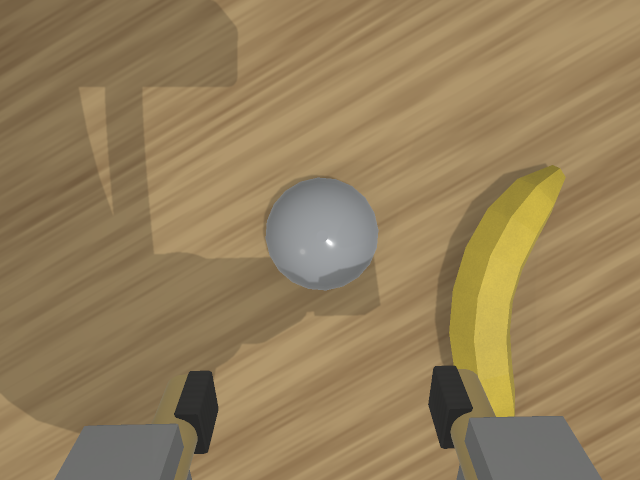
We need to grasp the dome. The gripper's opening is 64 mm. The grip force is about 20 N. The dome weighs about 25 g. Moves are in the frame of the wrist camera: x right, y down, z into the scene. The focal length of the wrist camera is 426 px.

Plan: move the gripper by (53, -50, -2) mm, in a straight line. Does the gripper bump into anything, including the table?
No

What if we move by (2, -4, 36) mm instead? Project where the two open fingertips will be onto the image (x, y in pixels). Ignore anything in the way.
(242, 346) and (409, 342)

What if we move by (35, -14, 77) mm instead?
(327, 304) and (461, 301)

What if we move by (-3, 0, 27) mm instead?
(225, 364) and (403, 360)

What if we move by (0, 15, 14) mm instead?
(225, 420) and (419, 416)
